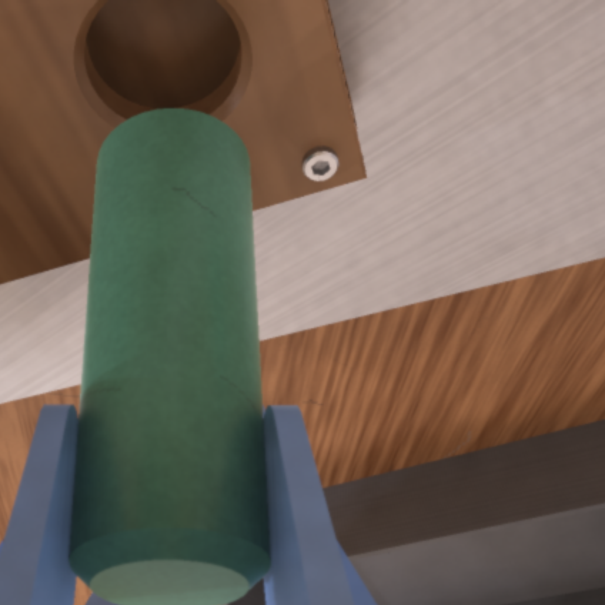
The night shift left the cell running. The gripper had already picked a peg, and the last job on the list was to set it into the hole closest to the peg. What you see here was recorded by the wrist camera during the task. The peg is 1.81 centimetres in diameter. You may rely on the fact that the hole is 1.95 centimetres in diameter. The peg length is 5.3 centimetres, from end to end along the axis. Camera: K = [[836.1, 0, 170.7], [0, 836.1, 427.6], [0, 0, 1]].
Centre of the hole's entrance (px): (163, 65)
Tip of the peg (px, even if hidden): (173, 158)
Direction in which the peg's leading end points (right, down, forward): [0.01, -0.87, 0.49]
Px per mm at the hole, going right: 8.2
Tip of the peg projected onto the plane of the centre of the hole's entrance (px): (173, 100)
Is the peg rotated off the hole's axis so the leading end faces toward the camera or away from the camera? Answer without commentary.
Toward
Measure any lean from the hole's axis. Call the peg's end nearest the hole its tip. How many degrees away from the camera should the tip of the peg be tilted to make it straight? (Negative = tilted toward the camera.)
6°
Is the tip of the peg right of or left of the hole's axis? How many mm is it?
Right, 1.4 mm
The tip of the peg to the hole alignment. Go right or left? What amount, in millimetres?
Left, 1.4 mm
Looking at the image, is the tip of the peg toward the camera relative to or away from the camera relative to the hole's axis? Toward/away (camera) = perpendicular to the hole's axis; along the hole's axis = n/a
Away
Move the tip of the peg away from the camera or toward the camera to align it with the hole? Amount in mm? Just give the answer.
Toward, 4.7 mm
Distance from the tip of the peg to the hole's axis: 4.9 mm
